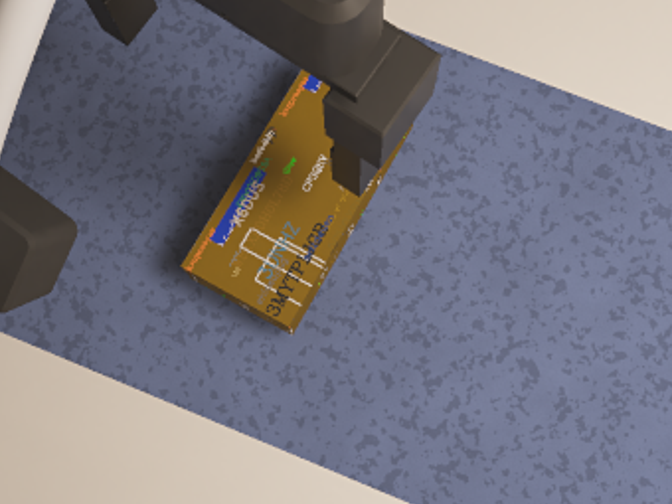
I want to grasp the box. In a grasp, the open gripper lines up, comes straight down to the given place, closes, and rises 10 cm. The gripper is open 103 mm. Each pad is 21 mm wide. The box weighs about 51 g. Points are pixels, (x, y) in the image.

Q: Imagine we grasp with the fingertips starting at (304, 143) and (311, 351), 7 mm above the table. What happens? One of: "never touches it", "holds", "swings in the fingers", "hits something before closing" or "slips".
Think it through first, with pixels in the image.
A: Way in: a finger hits the box at (287, 126).
Answer: hits something before closing
